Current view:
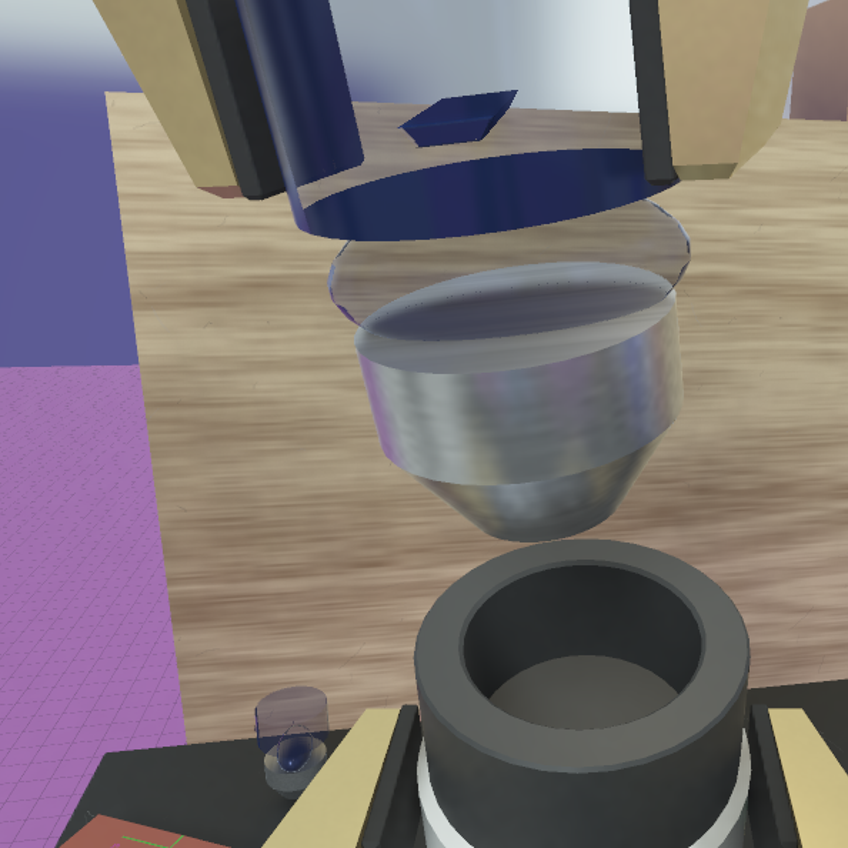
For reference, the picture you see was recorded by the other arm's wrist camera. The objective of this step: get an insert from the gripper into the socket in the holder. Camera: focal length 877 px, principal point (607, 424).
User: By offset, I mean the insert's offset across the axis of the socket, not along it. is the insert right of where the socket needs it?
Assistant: no

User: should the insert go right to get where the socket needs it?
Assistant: yes

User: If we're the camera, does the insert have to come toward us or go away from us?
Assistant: away from us

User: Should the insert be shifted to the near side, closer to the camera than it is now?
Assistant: No

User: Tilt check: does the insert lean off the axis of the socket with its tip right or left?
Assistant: right

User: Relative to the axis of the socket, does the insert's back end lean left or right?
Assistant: left

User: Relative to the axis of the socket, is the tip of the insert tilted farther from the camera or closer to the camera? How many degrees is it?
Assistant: 2° closer

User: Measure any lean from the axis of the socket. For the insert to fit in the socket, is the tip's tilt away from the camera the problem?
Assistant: No
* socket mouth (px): (582, 634)
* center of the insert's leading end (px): (547, 498)
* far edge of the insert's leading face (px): (547, 461)
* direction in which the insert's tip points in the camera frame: [0.11, 0.89, 0.44]
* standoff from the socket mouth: 25.0 mm
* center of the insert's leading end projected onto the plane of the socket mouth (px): (554, 686)
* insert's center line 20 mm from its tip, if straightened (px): (539, 305)
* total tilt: 7°
